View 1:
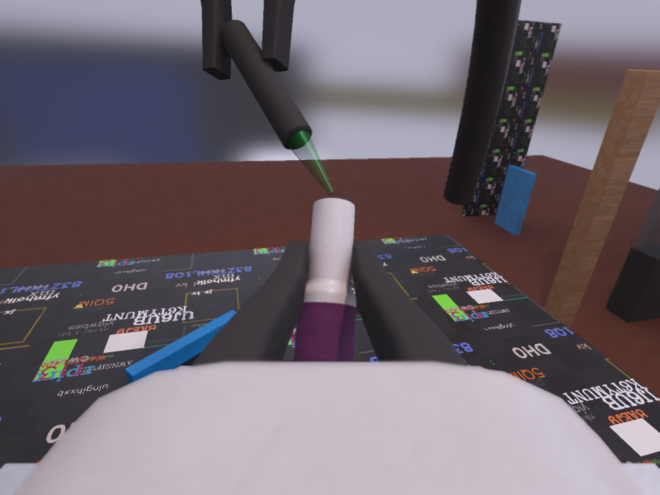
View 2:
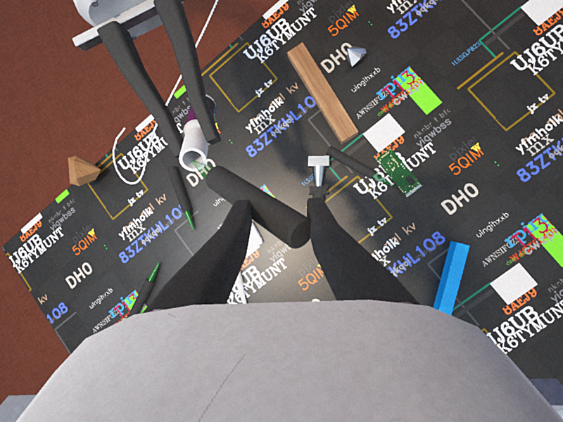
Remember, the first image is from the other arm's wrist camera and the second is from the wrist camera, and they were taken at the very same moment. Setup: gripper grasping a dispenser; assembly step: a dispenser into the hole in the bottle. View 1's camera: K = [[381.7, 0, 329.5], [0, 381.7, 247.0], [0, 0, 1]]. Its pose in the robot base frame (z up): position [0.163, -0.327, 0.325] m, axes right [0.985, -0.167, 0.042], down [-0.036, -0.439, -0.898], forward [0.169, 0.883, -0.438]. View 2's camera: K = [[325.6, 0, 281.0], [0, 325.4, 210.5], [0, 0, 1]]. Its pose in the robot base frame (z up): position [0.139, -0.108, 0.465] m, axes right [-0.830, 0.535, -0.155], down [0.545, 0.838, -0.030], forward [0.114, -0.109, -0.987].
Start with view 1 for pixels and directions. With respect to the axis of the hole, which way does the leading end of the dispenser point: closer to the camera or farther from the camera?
closer
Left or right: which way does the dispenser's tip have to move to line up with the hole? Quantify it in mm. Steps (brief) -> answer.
Leading end at (331, 193), hole at (334, 206)
Gap along the axis ≈ 5.0 mm
Pushed straight in, it lands at (330, 205)
Its miss has a component of 3.2 px left
Scale that way ≈ 2.55 px/mm
Offset = 3.2 / 2.55 = 1.3 mm
Answer: 1.3 mm right
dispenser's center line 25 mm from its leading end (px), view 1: (303, 147)
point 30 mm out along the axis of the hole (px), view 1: (338, 139)
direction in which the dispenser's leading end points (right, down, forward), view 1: [0.47, 0.82, -0.33]
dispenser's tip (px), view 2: (193, 162)
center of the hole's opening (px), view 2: (192, 159)
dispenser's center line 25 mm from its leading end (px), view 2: (212, 174)
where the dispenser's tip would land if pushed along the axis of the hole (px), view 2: (193, 158)
